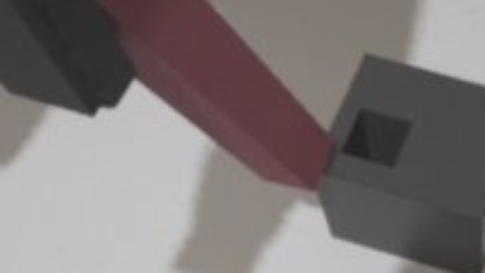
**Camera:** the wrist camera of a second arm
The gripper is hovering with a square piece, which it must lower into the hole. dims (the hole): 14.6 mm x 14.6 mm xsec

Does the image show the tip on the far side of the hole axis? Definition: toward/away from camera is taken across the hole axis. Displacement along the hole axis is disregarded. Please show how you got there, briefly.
Tip at (298,160), hole at (377,137)
Gap along the axis ≈ 5.4 mm
Pushed straight in, it lands at (302,171)
Its miss has a component of 15.8 px towards the camera
Scale that way ≈ 3.33 px/mm
Offset = 15.8 / 3.33 = 4.7 mm
Final answer: No
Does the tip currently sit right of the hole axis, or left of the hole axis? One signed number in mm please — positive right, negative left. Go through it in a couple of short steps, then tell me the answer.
Tip at (298,160), hole at (377,137)
Gap along the axis ≈ 5.4 mm
Pushed straight in, it lands at (302,171)
Its miss has a component of 80.5 px left
Scale that way ≈ 3.95 px/mm
Offset = 80.5 / 3.95 = 20.4 mm
Final answer: -20.4
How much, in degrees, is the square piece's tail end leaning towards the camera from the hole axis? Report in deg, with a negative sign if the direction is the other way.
+5
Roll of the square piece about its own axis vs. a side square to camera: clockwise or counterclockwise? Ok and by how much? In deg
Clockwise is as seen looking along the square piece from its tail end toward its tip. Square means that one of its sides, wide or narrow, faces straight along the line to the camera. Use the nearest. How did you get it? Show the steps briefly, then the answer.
Across its tip, its midline runs from (289,186) to (308,134)
Square to the camera, that would run from (278,180) to (318,139)
So it's rolled about 27° counterclockwise
Final answer: Counterclockwise, 27°
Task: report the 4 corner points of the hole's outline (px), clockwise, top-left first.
(360,107), (413,122), (394,168), (340,153)
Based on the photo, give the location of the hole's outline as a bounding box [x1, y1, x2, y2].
[340, 107, 413, 168]
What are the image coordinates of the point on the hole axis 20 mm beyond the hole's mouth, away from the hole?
(369,92)
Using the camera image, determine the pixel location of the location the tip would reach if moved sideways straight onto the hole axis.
(375,126)
